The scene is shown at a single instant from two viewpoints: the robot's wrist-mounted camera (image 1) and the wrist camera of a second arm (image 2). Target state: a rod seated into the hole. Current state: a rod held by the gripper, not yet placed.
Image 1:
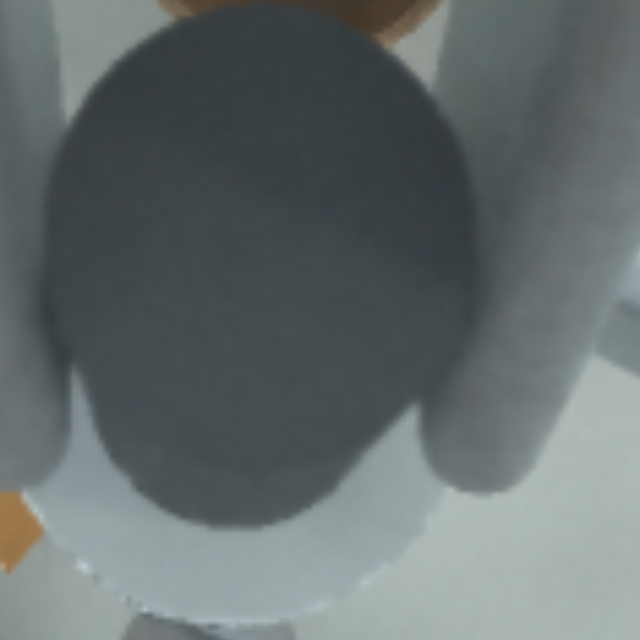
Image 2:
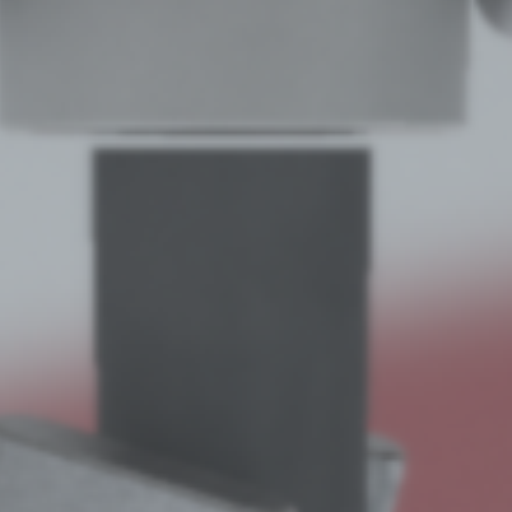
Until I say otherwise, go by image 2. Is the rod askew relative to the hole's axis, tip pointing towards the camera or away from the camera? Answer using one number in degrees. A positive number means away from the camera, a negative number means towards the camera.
-0.1
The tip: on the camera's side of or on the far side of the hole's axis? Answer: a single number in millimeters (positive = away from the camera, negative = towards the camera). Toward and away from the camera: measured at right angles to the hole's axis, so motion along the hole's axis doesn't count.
0
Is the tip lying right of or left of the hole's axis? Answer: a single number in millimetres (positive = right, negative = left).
0
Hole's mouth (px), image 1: (235, 371)
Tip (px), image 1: (236, 369)
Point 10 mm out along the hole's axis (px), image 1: (239, 350)
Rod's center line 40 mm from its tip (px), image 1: (256, 261)
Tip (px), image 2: (231, 147)
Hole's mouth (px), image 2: (231, 132)
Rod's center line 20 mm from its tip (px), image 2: (231, 442)
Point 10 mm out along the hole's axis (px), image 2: (231, 282)
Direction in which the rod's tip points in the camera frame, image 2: [0.00, -0.97, -0.23]
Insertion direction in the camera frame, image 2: [0.00, -0.97, -0.23]
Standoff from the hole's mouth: 1 mm
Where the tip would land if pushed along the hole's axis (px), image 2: (231, 132)
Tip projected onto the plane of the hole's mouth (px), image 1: (235, 371)
